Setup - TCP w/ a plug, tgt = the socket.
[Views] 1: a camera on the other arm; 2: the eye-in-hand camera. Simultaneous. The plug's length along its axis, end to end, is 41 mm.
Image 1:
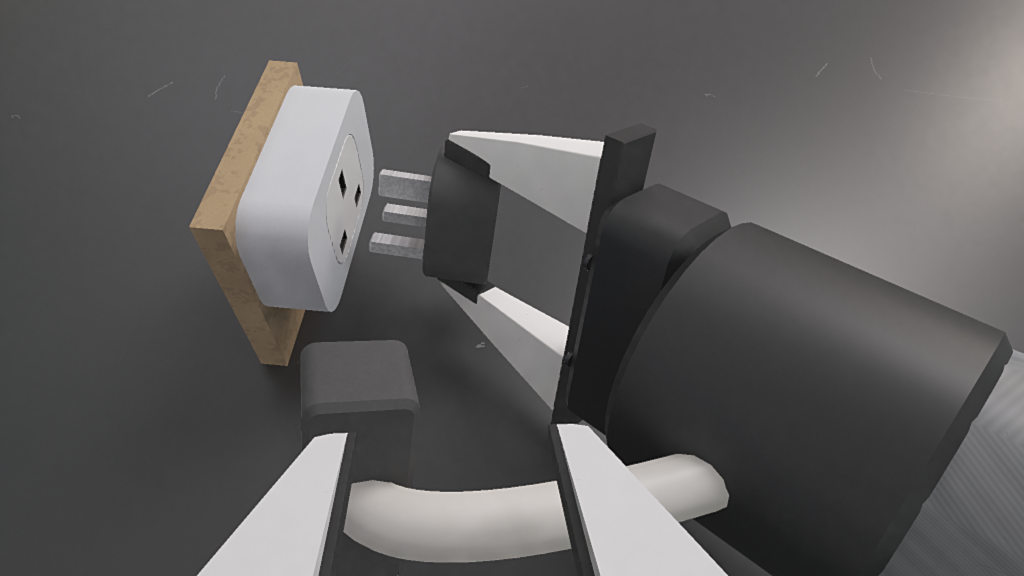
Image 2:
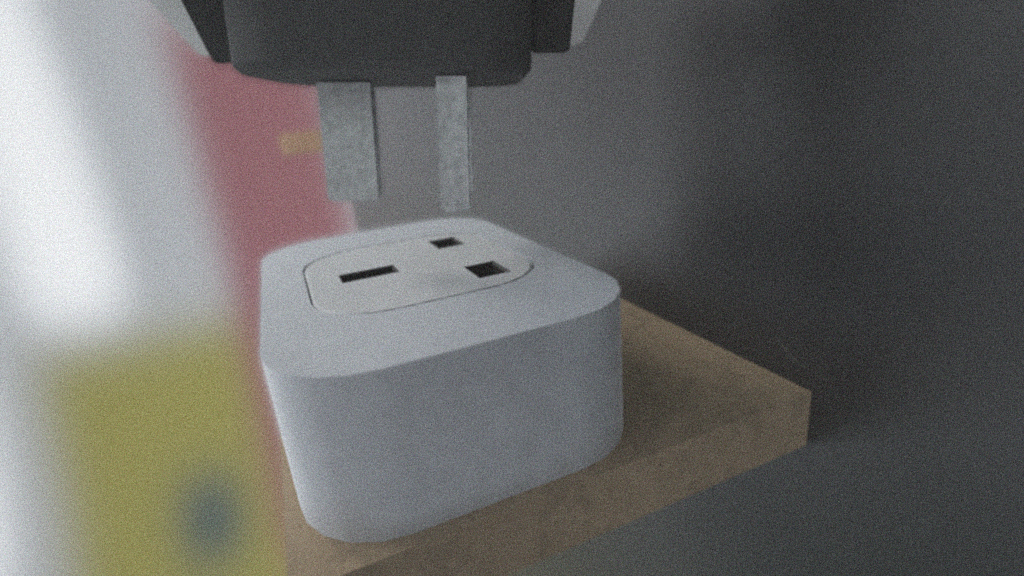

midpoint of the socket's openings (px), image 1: [346, 199]
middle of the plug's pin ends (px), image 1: [378, 202]
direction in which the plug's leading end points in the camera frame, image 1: [-0.99, -0.14, -0.03]
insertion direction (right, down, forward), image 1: [-1.00, -0.09, 0.05]
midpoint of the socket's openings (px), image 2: [412, 264]
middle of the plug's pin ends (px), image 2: [402, 199]
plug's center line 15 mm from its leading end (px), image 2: [396, 103]
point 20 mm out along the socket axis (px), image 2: [393, 145]
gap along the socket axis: 11.3 mm
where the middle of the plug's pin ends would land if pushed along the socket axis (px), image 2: [412, 264]
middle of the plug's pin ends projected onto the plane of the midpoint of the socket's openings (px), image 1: [346, 199]
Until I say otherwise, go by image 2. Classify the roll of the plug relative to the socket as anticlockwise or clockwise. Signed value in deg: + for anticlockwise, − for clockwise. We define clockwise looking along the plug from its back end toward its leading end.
-21.0
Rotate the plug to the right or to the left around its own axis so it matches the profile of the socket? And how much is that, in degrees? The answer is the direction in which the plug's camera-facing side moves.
21.0° right
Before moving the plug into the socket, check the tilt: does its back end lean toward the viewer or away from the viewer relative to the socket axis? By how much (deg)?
1.2° away
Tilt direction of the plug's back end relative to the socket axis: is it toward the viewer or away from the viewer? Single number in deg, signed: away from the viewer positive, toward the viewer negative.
1.2
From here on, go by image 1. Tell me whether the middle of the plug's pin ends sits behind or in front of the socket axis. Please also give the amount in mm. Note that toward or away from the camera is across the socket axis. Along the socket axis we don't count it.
0.0 mm
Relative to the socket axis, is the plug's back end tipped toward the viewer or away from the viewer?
away
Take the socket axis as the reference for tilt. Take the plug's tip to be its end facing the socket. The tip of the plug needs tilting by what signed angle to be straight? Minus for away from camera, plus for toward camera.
-4.1°
